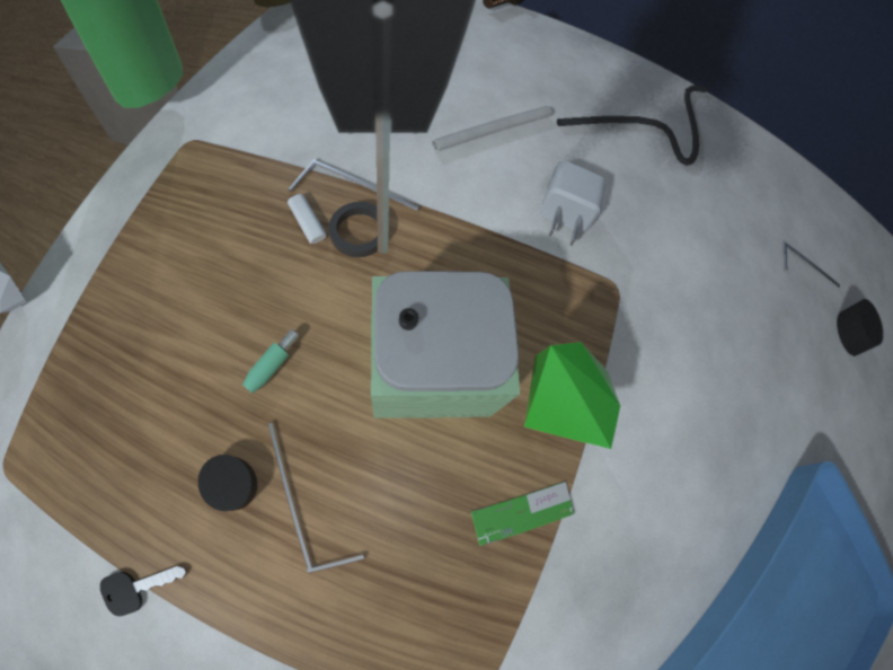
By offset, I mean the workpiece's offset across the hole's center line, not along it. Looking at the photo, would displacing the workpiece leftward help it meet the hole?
No
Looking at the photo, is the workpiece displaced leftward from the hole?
Yes
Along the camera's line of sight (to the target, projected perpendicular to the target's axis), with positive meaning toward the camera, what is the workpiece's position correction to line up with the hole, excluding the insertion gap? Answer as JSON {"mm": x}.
{"mm": 0.7}
